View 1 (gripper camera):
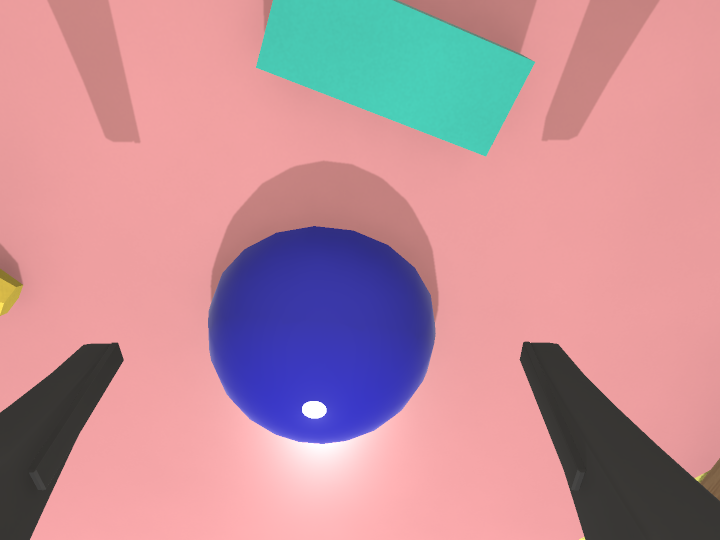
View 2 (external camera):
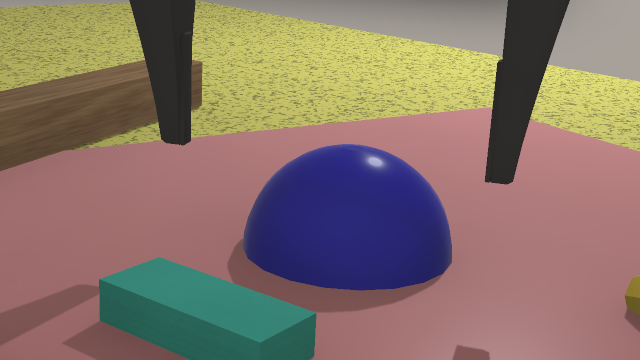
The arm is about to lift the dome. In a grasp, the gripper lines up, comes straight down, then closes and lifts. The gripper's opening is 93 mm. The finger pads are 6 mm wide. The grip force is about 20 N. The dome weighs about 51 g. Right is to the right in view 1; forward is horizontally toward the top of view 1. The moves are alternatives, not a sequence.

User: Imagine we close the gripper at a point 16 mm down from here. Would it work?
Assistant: No.

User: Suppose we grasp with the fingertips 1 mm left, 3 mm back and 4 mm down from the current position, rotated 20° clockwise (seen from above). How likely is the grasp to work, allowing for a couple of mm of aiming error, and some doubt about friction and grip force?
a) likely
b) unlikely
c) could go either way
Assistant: b
